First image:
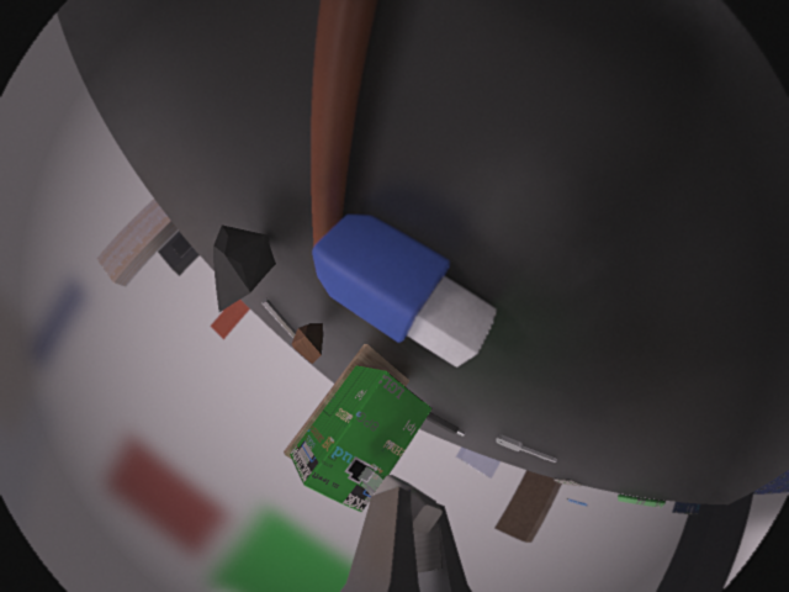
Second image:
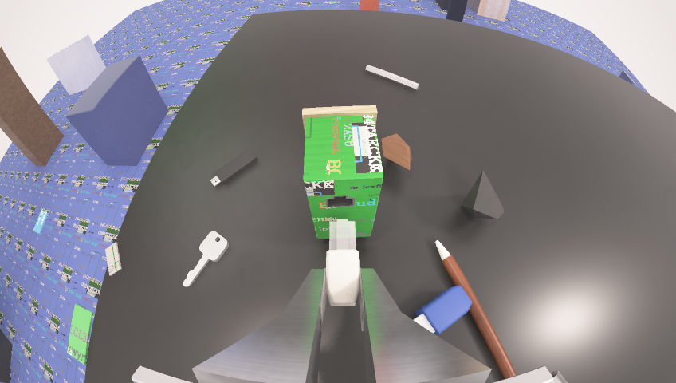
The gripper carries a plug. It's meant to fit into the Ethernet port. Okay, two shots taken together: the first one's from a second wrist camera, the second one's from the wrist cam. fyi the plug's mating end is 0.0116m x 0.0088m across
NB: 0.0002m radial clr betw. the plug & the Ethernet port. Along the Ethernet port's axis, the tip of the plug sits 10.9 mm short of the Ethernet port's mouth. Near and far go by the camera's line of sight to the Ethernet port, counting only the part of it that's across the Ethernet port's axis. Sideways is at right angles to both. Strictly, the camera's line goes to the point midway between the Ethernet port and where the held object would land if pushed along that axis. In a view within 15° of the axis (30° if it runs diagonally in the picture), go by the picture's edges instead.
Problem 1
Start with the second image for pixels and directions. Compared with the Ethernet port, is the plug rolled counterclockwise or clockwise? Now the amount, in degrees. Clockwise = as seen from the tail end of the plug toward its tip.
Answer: 0.0 degrees
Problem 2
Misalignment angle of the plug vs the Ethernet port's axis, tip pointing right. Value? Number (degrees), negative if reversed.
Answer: +2.4
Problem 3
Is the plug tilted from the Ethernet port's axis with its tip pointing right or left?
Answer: Right
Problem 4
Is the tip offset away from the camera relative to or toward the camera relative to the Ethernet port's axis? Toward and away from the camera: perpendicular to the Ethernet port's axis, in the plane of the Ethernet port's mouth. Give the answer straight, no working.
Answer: Away
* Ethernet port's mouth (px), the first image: [361, 470]
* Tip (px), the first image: [372, 477]
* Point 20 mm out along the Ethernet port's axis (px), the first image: [381, 488]
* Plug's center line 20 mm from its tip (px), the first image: [397, 497]
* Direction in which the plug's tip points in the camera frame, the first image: [-0.53, 0.13, 0.84]
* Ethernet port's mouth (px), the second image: [340, 202]
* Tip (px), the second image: [342, 224]
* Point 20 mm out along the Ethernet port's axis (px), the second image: [342, 241]
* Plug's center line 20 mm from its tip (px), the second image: [342, 265]
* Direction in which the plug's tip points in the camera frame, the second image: [0.01, -0.85, 0.53]
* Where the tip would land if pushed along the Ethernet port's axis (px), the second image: [341, 203]
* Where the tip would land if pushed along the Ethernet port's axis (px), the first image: [362, 467]
